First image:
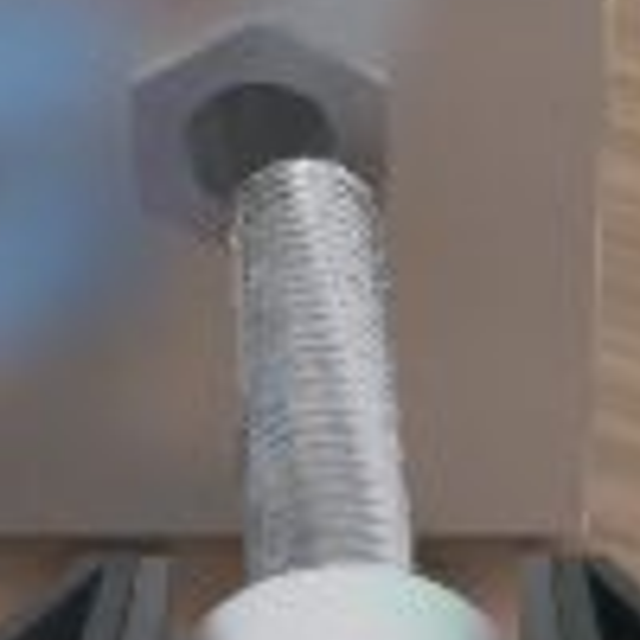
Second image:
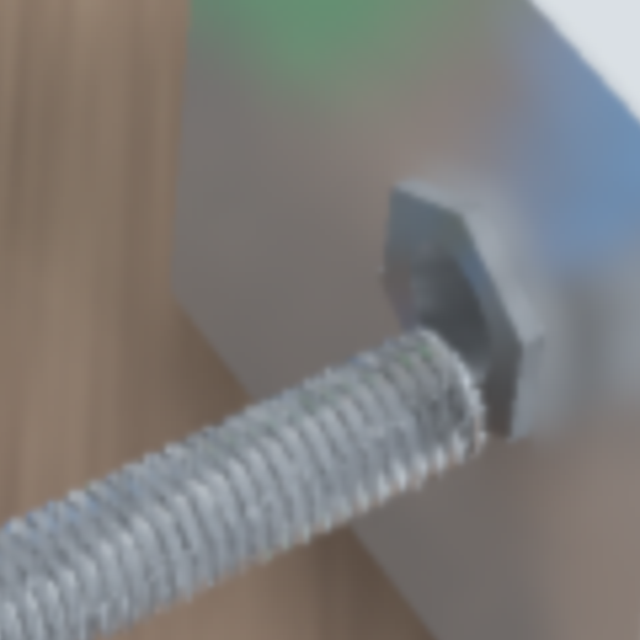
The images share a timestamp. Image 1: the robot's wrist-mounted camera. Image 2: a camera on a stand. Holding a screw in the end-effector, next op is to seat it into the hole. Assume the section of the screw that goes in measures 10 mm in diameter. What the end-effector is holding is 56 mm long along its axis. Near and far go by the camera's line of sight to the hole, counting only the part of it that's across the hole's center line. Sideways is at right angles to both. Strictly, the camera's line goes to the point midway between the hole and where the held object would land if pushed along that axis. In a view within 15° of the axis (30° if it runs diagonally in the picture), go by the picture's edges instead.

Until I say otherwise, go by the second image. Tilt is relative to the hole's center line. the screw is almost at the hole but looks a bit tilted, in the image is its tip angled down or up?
its tip is angled up.

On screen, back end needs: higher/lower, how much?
Higher, 3°

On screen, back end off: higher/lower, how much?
Lower, 3°

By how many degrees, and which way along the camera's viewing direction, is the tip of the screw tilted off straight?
2° away from the camera

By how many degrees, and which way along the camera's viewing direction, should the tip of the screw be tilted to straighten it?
2° toward the camera

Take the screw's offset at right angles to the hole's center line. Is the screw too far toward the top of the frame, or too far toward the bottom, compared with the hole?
Too far toward the bottom

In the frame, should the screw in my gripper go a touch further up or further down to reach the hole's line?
up

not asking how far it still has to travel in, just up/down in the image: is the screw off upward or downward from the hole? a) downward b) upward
a
